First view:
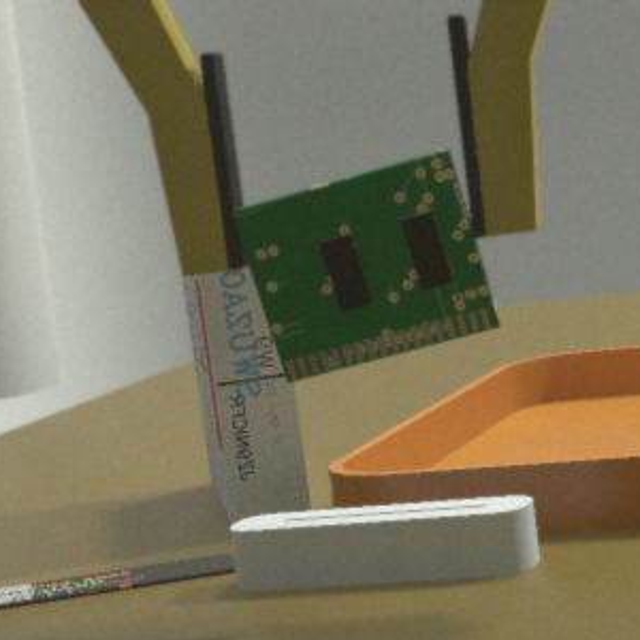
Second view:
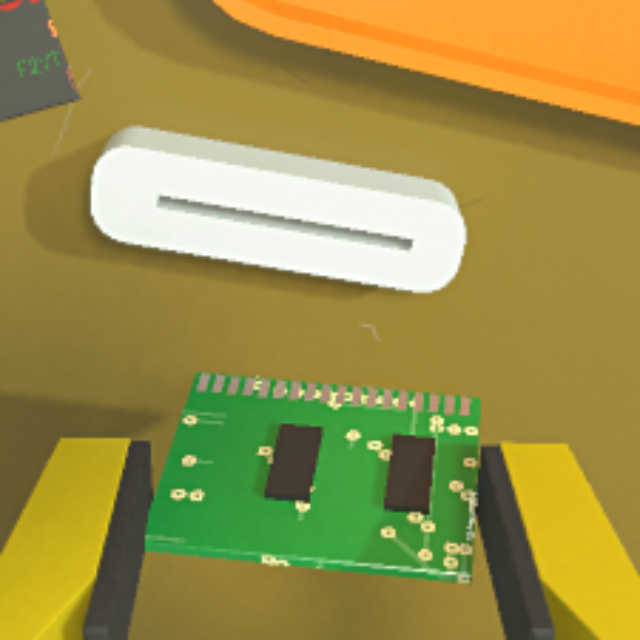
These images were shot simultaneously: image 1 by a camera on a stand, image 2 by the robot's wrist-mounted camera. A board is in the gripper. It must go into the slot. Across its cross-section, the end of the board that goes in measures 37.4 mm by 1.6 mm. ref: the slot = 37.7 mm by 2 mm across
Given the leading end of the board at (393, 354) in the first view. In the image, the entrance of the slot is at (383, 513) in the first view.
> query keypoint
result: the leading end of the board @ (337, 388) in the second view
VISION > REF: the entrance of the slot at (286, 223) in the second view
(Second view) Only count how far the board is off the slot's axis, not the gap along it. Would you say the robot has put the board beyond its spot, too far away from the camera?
Yes
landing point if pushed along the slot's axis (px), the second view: (332, 302)
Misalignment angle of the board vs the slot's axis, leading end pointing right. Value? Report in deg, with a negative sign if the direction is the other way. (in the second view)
9
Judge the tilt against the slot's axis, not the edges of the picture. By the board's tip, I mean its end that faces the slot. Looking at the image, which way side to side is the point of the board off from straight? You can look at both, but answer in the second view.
Right
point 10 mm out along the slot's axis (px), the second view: (285, 247)
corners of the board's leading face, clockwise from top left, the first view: (289, 380), (500, 324), (500, 327), (288, 383)
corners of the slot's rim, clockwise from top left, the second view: (157, 194), (413, 239), (410, 251), (156, 207)
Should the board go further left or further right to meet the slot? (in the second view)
left
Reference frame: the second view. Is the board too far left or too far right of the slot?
right
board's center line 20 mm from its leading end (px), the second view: (317, 493)
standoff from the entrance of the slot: 29.2 mm
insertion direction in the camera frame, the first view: [0.14, 0.97, 0.20]
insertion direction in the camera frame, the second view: [-0.04, -0.52, 0.85]
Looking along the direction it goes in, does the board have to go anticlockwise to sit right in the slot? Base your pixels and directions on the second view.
No
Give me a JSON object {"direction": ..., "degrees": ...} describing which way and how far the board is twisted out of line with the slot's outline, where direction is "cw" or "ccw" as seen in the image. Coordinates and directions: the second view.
{"direction": "ccw", "degrees": 9}
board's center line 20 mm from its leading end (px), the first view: (358, 244)
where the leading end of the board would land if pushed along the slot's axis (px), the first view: (414, 523)
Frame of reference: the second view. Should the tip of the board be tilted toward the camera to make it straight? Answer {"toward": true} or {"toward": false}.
{"toward": false}
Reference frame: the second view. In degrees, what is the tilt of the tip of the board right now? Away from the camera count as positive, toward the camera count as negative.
-12°
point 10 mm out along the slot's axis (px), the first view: (375, 457)
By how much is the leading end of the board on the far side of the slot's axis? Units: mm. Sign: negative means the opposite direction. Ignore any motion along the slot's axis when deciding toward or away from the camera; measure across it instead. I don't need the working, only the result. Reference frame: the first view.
-13.1
